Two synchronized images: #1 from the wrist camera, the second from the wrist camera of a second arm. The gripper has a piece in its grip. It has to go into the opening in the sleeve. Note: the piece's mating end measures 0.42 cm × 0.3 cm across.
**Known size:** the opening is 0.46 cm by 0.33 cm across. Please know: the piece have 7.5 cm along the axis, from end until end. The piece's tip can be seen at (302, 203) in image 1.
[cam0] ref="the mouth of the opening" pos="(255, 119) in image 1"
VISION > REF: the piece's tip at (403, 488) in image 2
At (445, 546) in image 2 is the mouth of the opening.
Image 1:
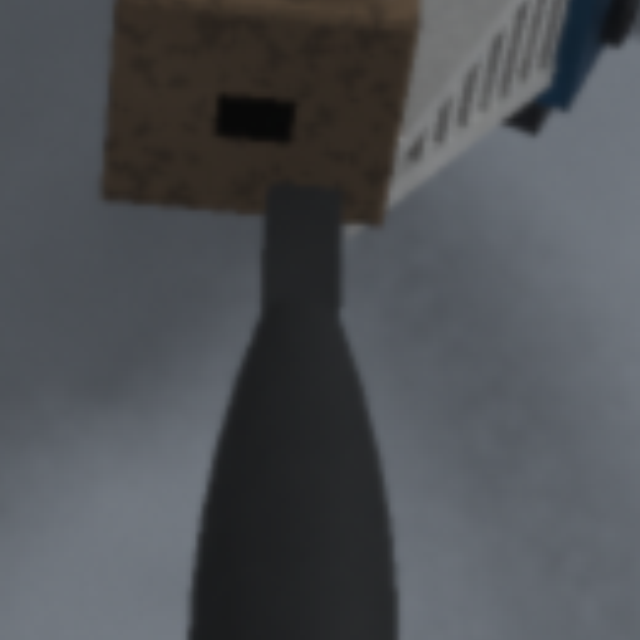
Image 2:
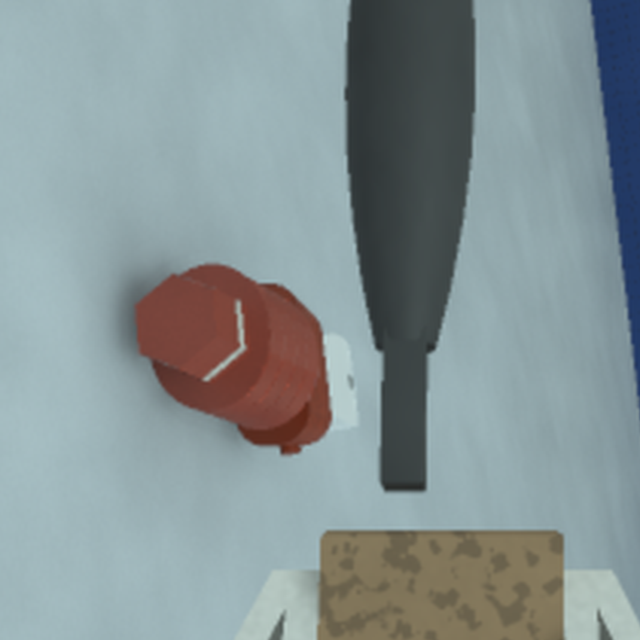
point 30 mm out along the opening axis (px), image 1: (239, 511)
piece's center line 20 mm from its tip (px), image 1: (297, 459)
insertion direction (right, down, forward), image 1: [0.00, -0.76, 0.65]
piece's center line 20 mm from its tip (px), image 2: (408, 217)
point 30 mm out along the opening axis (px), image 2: (449, 152)
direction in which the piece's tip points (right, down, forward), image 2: [0.00, 0.95, -0.32]
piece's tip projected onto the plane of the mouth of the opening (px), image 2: (402, 540)
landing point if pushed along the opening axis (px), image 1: (302, 161)
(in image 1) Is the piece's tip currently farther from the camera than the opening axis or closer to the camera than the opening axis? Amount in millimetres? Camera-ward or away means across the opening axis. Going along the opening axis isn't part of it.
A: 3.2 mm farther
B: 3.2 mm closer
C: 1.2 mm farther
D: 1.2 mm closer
A
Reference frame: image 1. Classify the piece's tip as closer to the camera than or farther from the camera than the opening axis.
farther
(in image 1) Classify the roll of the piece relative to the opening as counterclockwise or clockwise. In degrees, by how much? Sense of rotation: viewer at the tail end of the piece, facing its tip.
0 degrees
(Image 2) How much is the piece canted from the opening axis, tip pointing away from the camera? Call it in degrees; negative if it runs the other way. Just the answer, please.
0
